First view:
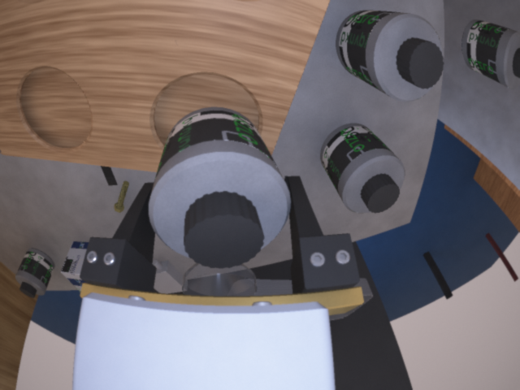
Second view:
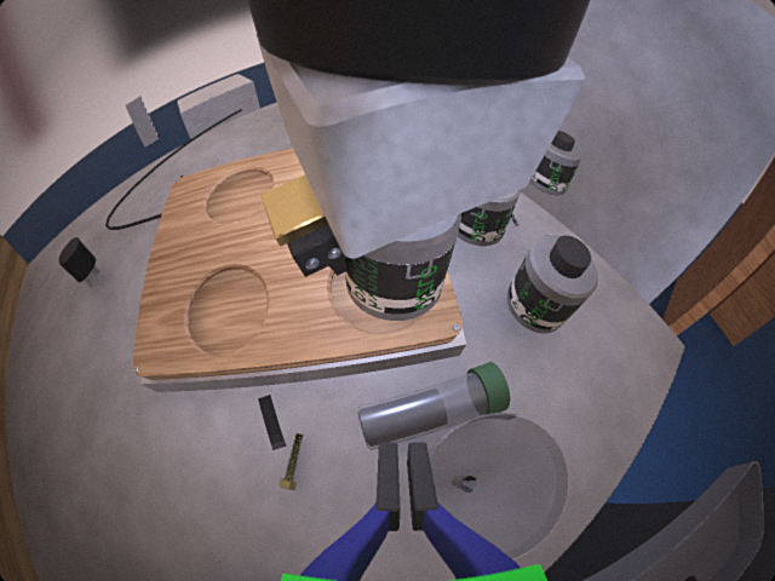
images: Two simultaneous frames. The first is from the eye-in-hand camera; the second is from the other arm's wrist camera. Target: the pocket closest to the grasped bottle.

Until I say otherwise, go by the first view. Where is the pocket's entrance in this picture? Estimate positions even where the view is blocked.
(205,126)
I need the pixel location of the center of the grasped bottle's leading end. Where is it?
(213,153)
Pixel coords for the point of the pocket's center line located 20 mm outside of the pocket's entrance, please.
(202,146)
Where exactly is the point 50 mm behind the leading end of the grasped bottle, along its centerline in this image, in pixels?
(220,212)
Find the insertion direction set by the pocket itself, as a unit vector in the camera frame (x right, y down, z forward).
[-0.07, -0.73, 0.68]
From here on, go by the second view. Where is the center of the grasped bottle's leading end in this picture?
(394,282)
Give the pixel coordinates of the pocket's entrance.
(380,283)
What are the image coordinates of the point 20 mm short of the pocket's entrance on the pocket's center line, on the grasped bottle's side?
(380,267)
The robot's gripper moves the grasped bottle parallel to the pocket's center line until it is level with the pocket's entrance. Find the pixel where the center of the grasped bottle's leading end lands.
(393,292)
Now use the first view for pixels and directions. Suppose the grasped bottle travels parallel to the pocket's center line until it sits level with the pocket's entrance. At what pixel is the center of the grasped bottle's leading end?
(215,138)
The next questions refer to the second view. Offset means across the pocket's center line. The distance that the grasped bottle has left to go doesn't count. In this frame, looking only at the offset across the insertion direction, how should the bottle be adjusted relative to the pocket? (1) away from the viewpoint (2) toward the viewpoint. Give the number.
1
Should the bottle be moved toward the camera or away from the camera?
away from the camera
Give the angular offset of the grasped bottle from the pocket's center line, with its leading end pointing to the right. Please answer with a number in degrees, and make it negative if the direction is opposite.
-1
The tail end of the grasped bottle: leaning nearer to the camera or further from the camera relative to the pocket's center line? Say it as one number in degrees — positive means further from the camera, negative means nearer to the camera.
13
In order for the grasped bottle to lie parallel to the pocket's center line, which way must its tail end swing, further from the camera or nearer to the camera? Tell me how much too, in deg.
nearer, 13°
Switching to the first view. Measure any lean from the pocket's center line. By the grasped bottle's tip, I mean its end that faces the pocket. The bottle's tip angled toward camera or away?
away
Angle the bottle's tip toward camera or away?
toward
